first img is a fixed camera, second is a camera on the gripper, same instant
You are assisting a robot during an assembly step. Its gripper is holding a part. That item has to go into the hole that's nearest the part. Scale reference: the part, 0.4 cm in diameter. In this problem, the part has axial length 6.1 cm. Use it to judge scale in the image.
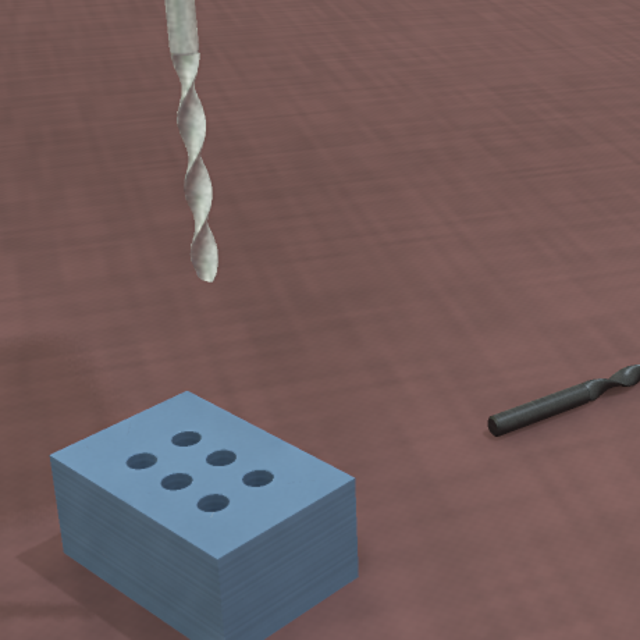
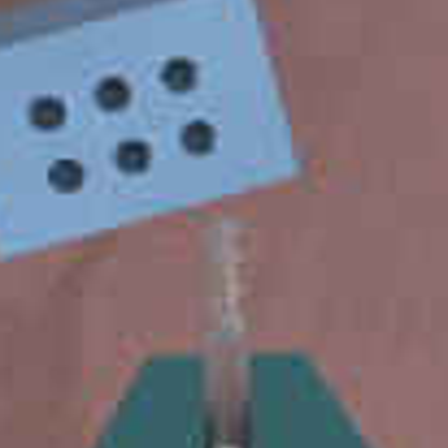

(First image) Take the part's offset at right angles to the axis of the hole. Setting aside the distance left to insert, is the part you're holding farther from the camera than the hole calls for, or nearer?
Farther
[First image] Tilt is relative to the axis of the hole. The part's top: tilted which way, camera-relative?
Away from the camera.
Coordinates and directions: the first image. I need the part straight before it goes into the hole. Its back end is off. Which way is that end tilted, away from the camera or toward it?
Away from the camera.
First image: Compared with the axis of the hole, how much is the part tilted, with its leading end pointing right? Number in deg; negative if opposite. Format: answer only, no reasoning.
+0.6
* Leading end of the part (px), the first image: (206,277)
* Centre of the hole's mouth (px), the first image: (213,502)
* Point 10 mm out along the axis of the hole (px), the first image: (208,448)
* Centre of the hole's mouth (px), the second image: (197,139)
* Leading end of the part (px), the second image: (222,226)
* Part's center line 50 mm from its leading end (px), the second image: (227,414)
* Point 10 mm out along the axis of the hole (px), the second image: (203,162)
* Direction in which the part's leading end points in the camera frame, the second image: [-0.02, -0.37, 0.93]
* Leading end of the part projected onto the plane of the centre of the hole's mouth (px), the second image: (195,124)
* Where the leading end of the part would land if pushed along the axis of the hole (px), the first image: (224,497)
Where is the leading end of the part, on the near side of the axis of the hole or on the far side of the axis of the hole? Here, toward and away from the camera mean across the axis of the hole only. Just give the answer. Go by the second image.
Near side
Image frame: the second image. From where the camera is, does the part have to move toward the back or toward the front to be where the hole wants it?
back
